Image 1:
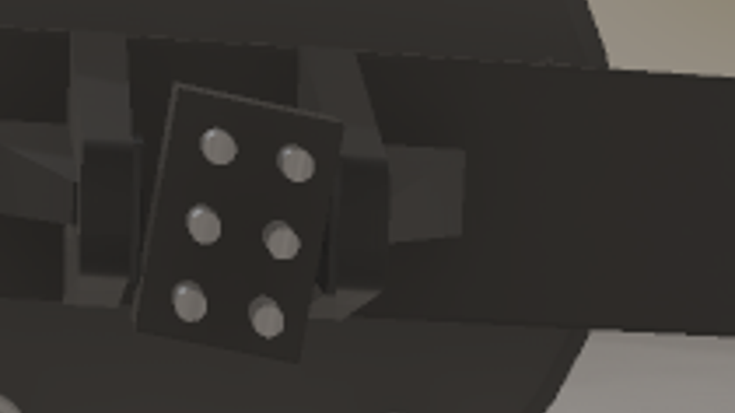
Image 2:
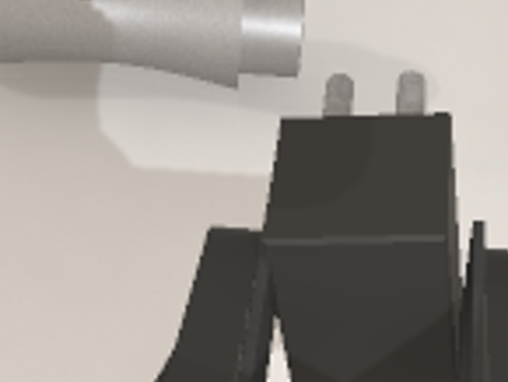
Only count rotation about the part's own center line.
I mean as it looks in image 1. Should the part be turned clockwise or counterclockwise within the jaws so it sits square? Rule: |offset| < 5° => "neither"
counterclockwise
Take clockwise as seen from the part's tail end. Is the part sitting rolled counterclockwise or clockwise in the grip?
counterclockwise
